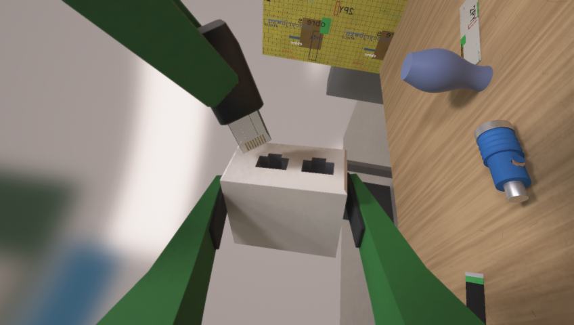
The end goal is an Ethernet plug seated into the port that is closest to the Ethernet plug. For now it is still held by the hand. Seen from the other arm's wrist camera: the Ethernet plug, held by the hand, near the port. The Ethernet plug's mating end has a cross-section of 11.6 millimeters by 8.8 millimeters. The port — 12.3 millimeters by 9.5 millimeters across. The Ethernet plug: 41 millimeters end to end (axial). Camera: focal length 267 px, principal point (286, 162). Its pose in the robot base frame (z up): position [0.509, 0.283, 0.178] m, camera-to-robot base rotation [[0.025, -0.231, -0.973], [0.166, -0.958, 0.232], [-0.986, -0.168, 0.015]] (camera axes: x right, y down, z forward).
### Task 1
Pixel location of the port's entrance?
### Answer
(272, 162)

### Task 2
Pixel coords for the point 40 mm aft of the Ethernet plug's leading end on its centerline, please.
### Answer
(203, 35)

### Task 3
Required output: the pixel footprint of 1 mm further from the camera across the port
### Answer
1.6

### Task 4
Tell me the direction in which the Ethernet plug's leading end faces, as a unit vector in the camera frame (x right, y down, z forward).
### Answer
[0.30, 0.73, 0.61]

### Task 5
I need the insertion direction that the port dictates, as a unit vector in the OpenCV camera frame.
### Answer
[0.01, 0.77, 0.63]

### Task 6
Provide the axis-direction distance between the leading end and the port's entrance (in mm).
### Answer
8.6 mm

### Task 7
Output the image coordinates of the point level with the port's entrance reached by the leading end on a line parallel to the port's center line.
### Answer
(257, 161)

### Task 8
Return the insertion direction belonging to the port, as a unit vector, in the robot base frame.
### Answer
[-0.79, -0.59, -0.13]

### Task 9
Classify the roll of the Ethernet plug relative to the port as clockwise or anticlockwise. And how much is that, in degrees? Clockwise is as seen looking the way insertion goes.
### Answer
anticlockwise, 31.7 degrees

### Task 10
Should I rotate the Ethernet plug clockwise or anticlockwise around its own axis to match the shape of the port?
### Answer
clockwise

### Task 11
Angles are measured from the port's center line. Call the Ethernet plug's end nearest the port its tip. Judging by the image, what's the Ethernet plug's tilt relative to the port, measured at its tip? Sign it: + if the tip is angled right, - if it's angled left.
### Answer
16.8°

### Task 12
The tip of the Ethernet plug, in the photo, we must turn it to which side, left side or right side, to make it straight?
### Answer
left

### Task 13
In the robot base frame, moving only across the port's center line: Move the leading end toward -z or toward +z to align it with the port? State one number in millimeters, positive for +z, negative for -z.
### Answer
-6.1

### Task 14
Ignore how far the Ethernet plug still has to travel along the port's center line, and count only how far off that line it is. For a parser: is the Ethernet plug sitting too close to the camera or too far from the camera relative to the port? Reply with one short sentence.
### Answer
It is too far from the camera.

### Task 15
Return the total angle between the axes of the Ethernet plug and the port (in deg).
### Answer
16.9 degrees
